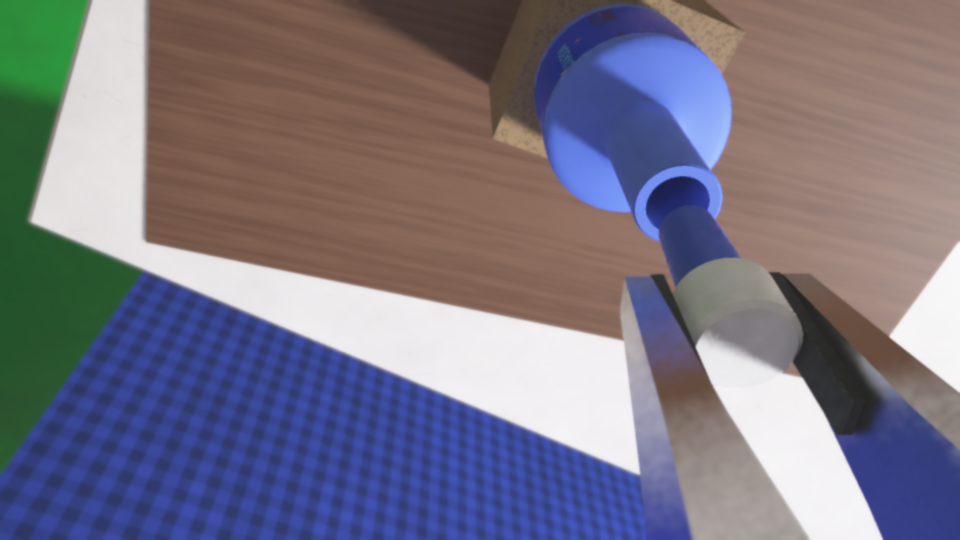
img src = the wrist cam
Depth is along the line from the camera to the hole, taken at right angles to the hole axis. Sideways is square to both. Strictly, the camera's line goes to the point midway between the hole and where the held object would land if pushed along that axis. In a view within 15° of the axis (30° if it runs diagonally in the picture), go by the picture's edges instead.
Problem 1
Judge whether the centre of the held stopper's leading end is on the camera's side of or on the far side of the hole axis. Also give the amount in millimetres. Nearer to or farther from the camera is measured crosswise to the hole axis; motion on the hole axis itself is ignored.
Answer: 0.6 mm to the camera's side
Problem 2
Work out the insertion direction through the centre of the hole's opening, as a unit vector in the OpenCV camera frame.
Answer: [-0.02, -0.54, 0.84]
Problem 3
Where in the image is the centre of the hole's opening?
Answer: [677, 205]
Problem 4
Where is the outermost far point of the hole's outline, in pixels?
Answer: [690, 228]
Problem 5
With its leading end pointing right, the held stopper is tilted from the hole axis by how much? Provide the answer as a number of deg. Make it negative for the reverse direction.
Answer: 1
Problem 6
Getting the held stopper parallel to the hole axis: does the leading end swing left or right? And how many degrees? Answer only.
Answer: 1° left
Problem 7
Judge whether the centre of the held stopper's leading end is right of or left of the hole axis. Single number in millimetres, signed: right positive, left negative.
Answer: -0.8
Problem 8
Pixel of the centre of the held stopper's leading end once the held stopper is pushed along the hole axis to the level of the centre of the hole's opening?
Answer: [673, 204]
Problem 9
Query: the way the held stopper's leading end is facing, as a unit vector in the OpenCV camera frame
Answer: [0.01, -0.53, 0.85]
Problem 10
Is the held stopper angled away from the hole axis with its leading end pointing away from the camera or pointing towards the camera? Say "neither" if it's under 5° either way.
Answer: neither
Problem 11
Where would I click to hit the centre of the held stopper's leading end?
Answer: [686, 230]
